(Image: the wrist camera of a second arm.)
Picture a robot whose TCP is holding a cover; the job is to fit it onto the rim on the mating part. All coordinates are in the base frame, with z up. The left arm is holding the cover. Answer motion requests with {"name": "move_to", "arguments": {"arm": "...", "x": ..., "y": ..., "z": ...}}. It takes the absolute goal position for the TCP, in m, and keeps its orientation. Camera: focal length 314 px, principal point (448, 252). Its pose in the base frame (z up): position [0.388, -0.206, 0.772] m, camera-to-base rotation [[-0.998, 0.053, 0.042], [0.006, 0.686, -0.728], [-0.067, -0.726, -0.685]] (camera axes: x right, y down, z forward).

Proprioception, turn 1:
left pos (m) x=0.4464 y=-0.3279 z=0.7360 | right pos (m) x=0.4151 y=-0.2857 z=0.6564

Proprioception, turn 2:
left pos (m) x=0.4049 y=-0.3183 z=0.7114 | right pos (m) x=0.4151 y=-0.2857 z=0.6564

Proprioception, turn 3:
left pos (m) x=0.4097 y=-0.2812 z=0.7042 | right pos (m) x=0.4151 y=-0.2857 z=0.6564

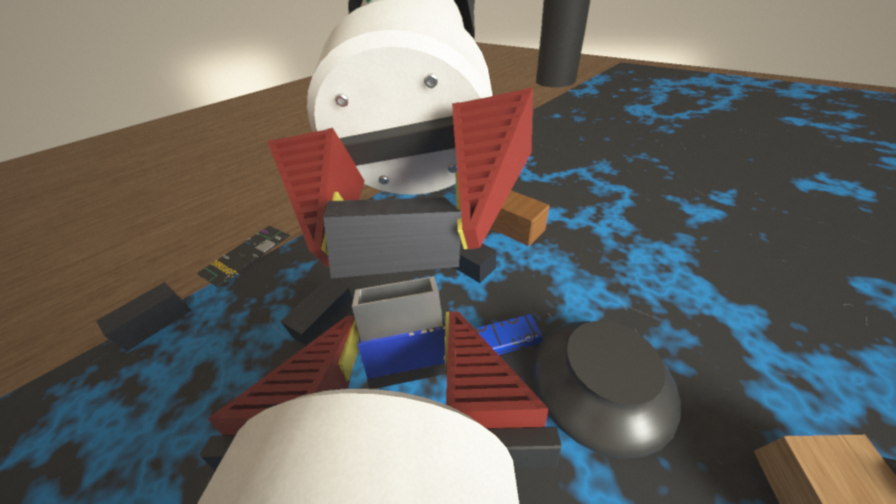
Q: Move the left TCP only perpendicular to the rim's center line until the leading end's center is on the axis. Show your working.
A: Now at x=0.4097 y=-0.2812 z=0.7042
Move by x=0.0059 y=-0.0153 z=-0.0059
x: 0.4097 + 0.0059 = 0.4156
y: -0.2812 - 0.0153 = -0.2965
z: 0.7042 - 0.0059 = 0.6983
So: {"name": "move_to", "arguments": {"arm": "left", "x": 0.4156, "y": -0.2965, "z": 0.6983}}
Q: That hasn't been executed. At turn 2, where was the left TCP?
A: x=0.4049 y=-0.3183 z=0.7114
